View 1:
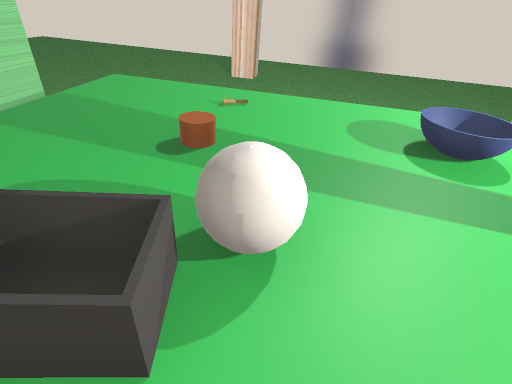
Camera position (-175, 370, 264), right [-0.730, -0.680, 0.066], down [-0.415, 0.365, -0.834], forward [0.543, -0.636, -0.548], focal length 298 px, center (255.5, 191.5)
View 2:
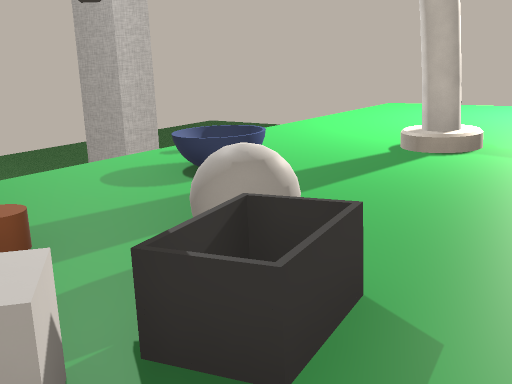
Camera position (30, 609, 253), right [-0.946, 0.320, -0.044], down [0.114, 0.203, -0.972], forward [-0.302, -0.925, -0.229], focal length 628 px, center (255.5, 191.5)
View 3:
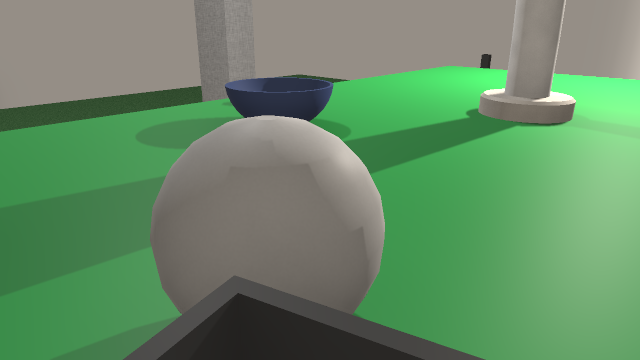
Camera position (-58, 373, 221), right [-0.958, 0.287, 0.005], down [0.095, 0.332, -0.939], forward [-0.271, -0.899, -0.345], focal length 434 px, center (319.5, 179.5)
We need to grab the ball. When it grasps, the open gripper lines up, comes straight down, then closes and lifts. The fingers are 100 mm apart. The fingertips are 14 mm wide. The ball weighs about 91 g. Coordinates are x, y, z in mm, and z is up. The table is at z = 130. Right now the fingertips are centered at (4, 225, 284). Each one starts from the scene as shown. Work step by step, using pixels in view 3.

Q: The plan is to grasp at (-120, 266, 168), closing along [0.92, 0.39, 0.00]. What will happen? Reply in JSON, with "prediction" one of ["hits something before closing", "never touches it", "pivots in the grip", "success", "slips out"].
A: Open fingertips: (278, 261) and (502, 172)
Their height above the table: 38 mm
Way in: a finger hits the ball at (262, 181).
Answer: {"prediction": "hits something before closing"}

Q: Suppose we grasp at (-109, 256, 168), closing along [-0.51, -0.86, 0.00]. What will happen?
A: Open fingertips: (335, 286) and (383, 153)
Their height above the table: 38 mm
Way in: clear.
The fingers overlap it by 22 mm from their tips.
They meet a corner or a slope.
That's too steep for friction to hold.
Answer: It slips out as the fingers close.

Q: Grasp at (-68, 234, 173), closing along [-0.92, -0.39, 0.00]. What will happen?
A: Open fingertips: (60, 210) and (342, 146)
Their height above the table: 43 mm
Way in: clear.
The fingers overlap it by 17 mm from their tips.
They meet a corner or a slope.
That's too steep for friction to hold.
Answer: It slips out of the fingers as they lift.
